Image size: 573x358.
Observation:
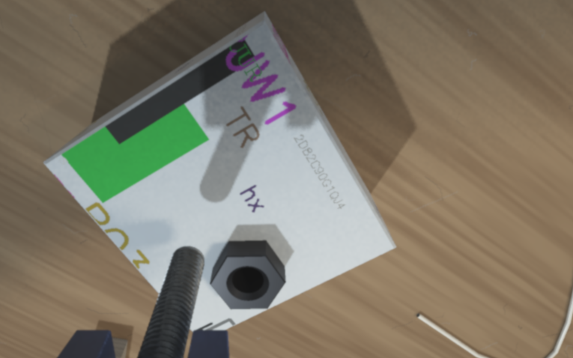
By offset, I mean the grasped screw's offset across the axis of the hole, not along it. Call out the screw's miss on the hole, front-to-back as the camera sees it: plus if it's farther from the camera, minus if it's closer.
-13.1 mm

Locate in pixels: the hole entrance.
(247, 283)

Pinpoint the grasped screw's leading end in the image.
(188, 259)

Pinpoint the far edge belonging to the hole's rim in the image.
(245, 296)

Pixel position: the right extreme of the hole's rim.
(263, 286)

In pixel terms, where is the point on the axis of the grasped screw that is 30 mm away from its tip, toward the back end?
(166, 335)

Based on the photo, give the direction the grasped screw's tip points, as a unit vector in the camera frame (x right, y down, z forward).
[0.00, -0.39, 0.92]

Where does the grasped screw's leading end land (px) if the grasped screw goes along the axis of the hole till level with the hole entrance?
(193, 241)
